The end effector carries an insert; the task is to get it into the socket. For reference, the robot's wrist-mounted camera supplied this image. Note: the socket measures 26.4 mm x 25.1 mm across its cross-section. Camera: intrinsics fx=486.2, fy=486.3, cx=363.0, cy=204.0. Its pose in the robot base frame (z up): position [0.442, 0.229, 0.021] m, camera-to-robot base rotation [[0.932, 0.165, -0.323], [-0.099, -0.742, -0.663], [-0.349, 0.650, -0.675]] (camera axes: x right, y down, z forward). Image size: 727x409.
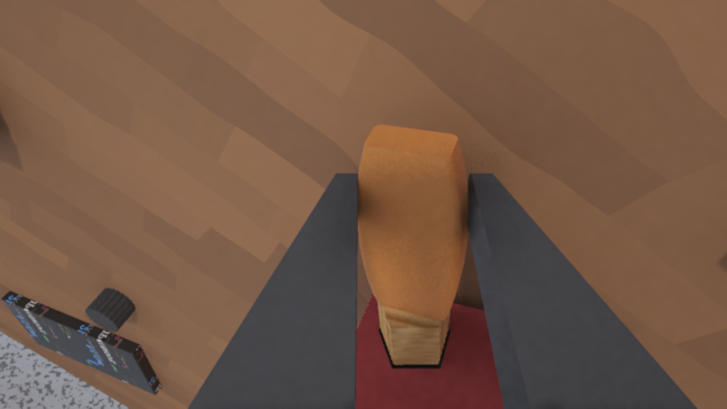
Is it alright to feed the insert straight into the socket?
Yes. It's lined up and straight, so push it straight in.
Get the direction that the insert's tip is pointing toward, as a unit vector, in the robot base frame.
[-0.02, -1.00, 0.00]
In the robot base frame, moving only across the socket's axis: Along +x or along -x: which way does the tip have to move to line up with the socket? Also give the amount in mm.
0 mm
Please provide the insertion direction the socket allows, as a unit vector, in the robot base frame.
[-0.02, -1.00, 0.00]
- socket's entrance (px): [414, 339]
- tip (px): [414, 338]
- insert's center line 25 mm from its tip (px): [414, 298]
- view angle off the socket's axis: 32°
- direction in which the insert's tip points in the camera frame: [0.08, 0.74, 0.67]
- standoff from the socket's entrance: 0 mm
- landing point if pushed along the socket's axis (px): [414, 339]
